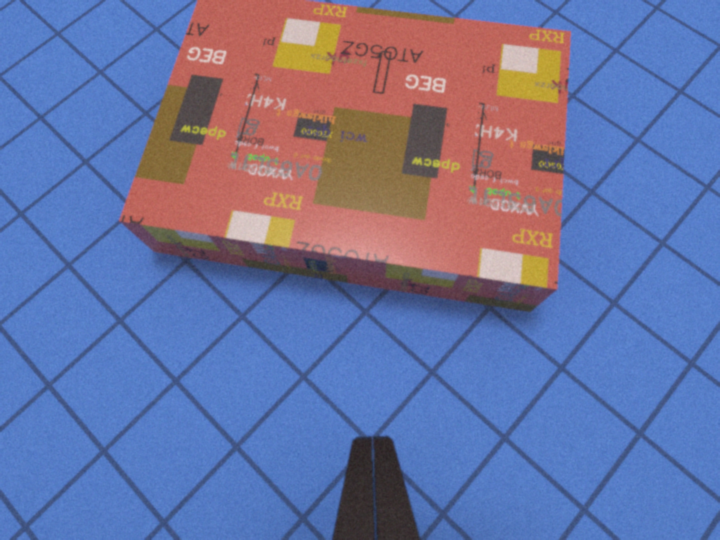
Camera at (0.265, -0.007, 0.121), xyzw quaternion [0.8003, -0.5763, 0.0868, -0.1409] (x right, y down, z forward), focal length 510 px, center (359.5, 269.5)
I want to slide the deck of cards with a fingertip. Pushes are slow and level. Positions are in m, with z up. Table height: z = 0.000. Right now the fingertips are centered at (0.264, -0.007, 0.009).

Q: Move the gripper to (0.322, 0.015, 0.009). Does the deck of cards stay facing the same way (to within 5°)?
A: Yes

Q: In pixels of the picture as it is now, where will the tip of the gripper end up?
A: (358, 183)

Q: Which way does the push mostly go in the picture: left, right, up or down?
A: up

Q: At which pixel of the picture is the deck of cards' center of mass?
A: (359, 143)

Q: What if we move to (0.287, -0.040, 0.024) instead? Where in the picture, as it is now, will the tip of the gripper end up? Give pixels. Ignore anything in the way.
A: (576, 383)

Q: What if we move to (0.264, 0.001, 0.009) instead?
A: (337, 436)

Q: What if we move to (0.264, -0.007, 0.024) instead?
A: (372, 449)
